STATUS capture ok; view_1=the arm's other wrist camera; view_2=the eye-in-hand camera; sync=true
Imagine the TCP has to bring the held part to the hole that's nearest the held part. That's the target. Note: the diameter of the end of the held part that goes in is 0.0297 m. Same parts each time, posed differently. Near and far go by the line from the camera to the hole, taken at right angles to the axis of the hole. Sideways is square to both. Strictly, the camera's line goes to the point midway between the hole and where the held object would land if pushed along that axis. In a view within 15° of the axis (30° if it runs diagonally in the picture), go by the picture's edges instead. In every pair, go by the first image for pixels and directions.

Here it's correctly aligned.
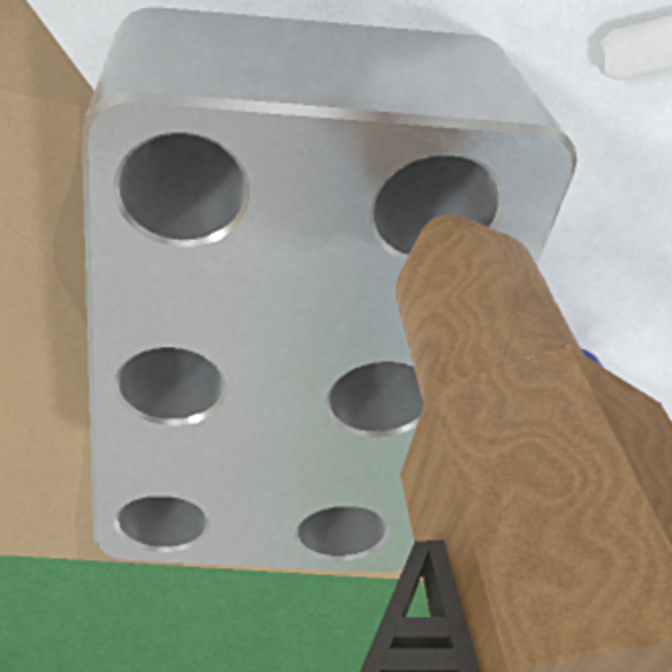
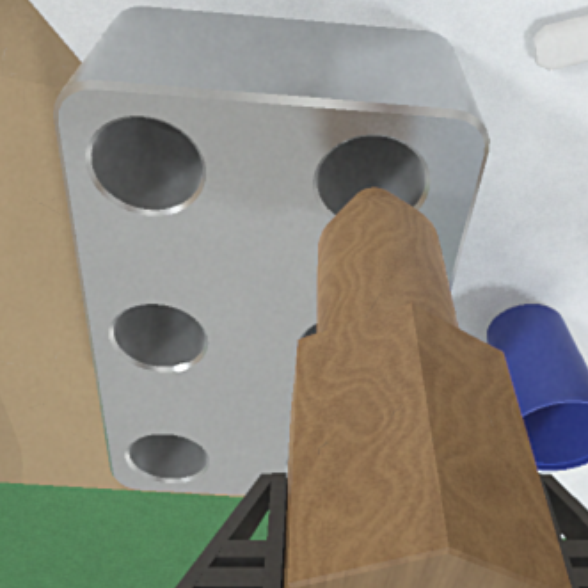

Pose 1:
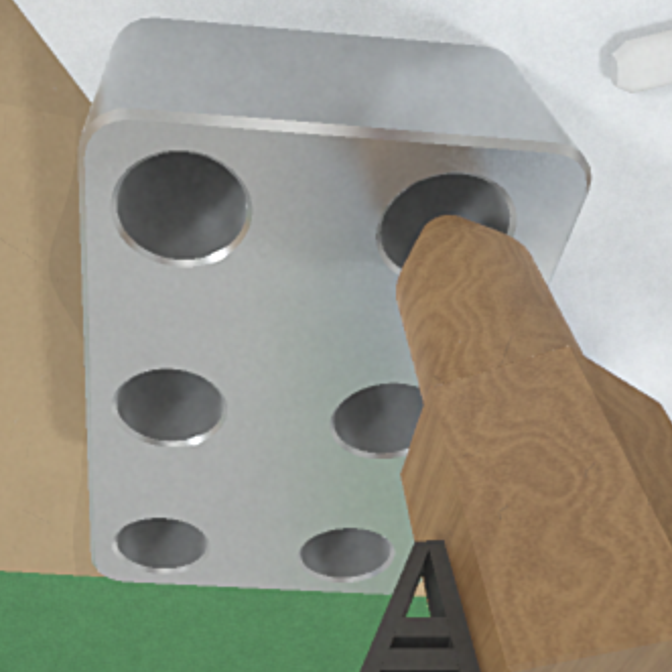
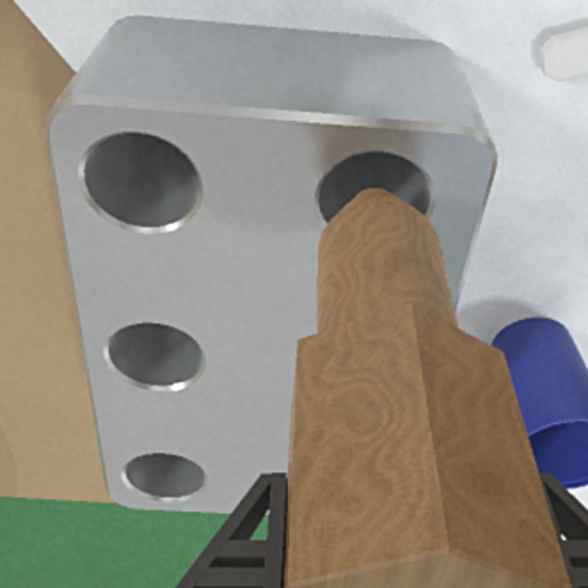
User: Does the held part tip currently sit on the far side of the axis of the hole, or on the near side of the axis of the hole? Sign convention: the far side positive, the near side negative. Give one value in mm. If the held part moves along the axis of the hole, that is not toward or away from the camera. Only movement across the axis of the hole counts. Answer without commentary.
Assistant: -0.2
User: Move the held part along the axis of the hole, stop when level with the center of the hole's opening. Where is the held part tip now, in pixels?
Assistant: [444, 231]
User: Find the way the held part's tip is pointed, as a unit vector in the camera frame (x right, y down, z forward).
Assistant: [0.00, -0.57, 0.82]

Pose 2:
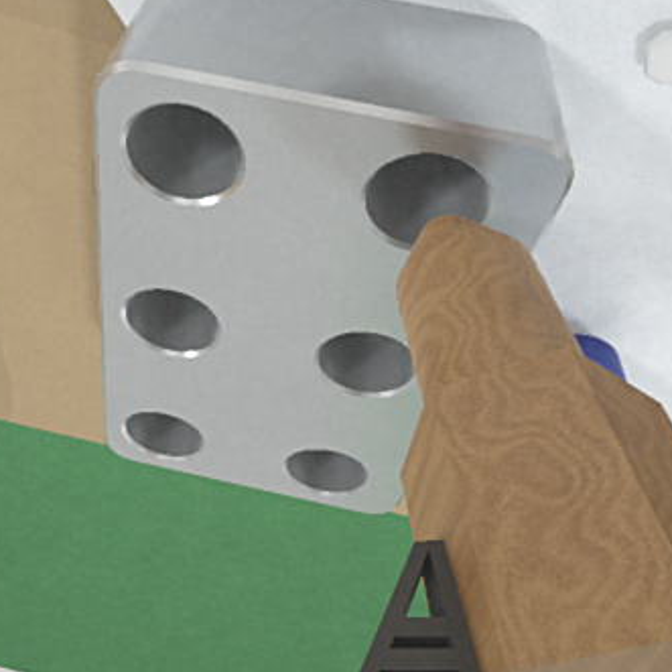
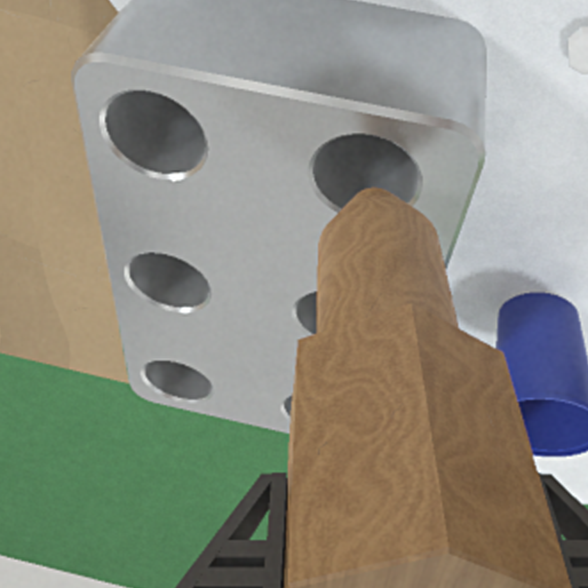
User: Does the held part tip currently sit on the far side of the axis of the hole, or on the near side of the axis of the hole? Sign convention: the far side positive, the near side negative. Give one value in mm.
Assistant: -1.5
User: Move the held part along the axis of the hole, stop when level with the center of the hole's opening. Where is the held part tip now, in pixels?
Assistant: [445, 200]
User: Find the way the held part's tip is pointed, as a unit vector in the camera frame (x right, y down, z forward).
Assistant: [0.00, -0.57, 0.82]

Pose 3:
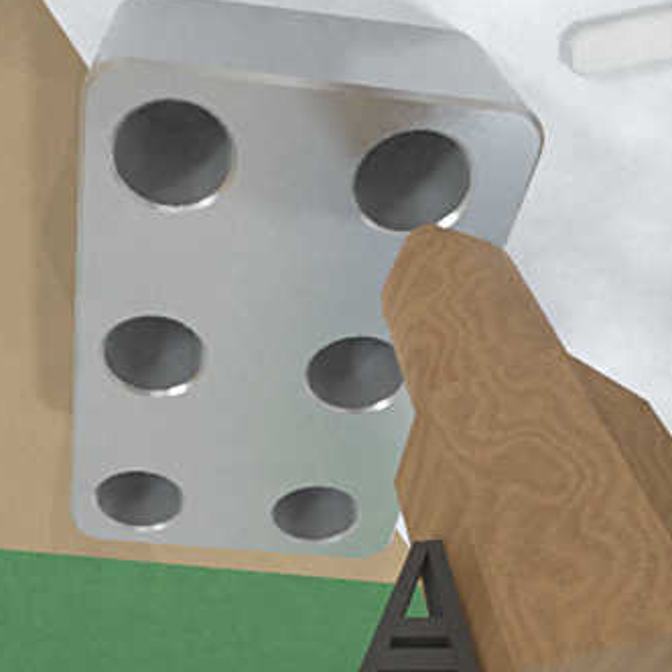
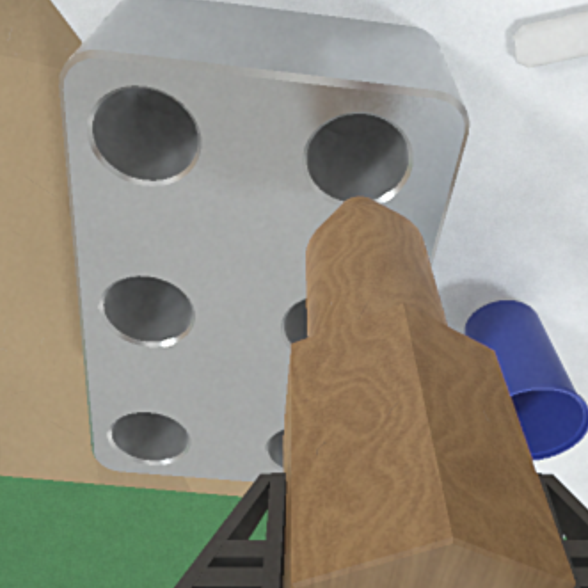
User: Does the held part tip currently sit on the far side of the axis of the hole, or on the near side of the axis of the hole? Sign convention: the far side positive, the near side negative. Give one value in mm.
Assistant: 2.8
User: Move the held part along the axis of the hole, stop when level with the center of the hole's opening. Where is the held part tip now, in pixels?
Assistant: [409, 196]
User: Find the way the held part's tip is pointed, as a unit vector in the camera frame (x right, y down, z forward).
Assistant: [-0.04, -0.54, 0.84]

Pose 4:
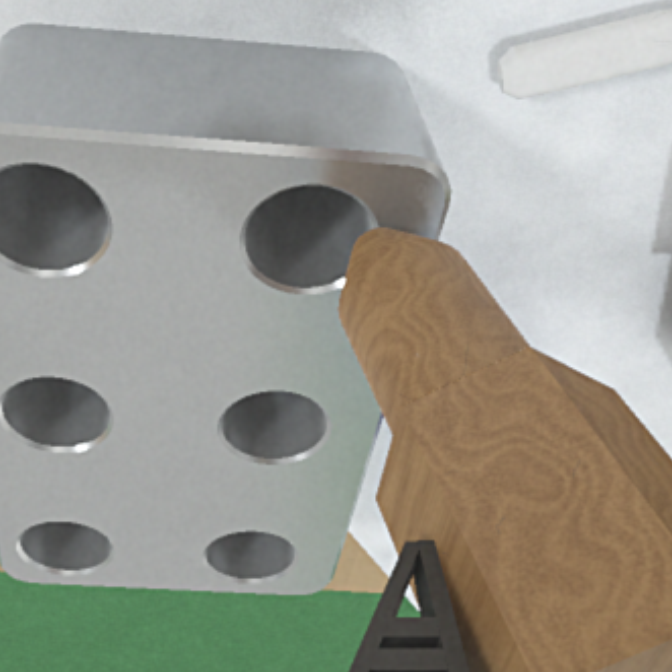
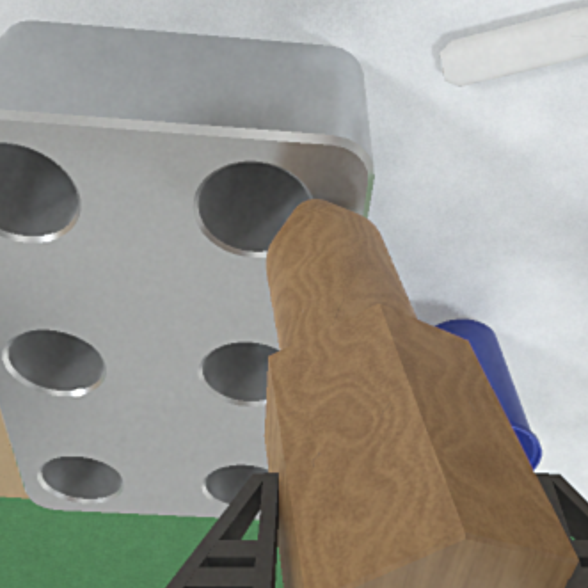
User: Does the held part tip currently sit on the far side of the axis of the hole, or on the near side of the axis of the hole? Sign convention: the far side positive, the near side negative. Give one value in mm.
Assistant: 4.5
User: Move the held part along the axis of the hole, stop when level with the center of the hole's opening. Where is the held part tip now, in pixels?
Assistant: [376, 245]
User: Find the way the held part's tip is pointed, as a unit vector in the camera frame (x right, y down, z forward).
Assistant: [-0.18, -0.53, 0.83]
